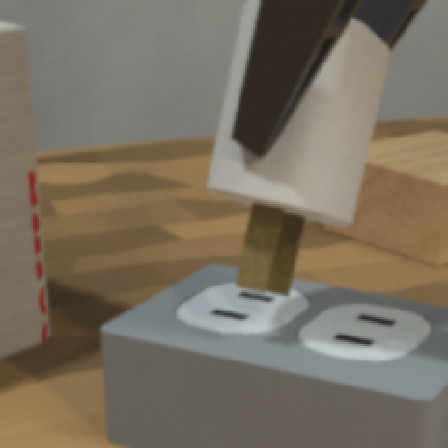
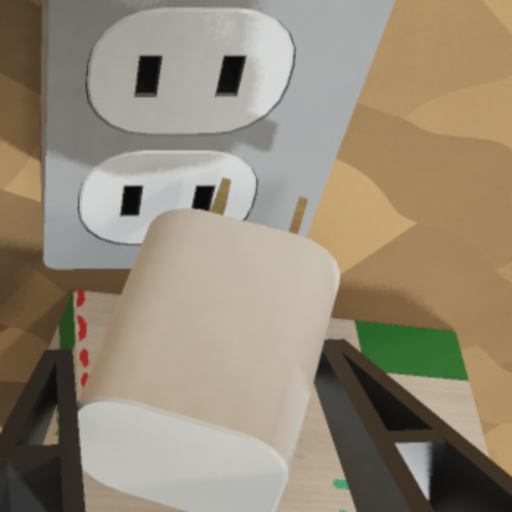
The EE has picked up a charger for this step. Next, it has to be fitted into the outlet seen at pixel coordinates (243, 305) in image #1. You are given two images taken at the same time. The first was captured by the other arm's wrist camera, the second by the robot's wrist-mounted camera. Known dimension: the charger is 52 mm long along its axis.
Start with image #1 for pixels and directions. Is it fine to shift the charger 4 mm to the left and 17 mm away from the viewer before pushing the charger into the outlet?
No. Swing the charger's back end 12° to the left and 19° toward the viewer, pivoting on its leading end. Roll it 2° clockwise, as seen from its back end. Then make that move, and guide it straight in.
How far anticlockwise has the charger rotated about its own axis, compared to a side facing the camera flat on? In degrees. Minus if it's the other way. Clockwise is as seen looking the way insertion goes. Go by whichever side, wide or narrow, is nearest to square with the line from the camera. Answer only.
-22
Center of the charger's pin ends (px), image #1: [262, 292]
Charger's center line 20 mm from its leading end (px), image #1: [283, 193]
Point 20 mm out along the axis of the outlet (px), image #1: [244, 216]
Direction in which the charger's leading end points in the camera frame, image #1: [-0.22, 0.96, 0.15]
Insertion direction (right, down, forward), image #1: [-0.04, 0.88, 0.47]
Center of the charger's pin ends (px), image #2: [262, 199]
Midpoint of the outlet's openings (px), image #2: [167, 200]
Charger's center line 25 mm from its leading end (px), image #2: [224, 315]
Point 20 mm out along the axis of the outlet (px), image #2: [177, 293]
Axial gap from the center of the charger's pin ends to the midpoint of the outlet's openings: 9 mm
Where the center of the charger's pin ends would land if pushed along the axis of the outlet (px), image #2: [255, 156]
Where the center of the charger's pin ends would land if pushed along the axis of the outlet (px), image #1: [261, 335]
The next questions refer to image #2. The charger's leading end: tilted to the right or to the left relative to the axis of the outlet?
Right
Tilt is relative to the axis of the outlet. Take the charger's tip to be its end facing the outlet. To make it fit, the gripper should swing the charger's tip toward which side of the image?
Left
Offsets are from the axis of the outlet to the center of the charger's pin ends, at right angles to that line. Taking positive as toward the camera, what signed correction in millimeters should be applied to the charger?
-8 mm
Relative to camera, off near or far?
Near
